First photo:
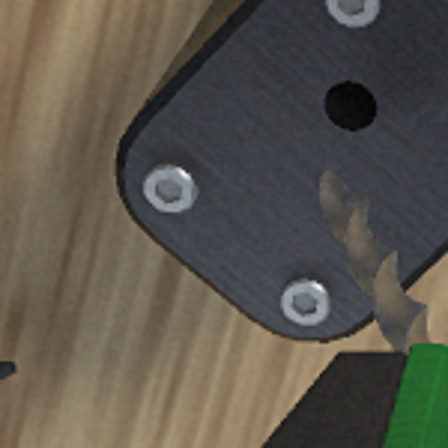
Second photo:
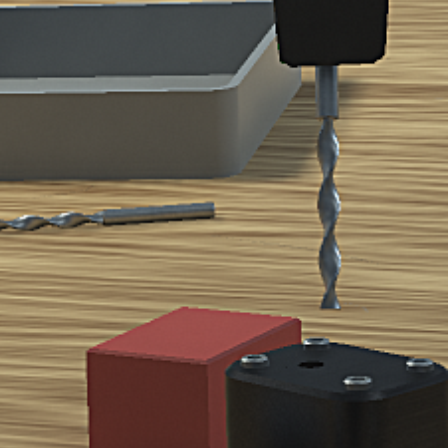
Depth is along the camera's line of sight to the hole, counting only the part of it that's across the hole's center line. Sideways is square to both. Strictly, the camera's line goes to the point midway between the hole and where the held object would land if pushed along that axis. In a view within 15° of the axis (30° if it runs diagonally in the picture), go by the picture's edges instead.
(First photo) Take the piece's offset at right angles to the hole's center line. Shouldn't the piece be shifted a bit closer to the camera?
Yes

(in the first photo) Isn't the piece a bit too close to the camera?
No

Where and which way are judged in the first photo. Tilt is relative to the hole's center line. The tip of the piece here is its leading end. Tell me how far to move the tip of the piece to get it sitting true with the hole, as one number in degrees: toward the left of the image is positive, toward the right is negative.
-19°

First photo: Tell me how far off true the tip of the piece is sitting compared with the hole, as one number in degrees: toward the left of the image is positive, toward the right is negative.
19°

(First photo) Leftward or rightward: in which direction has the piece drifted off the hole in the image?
Rightward

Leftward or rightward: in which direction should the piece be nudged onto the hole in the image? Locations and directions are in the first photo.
Leftward
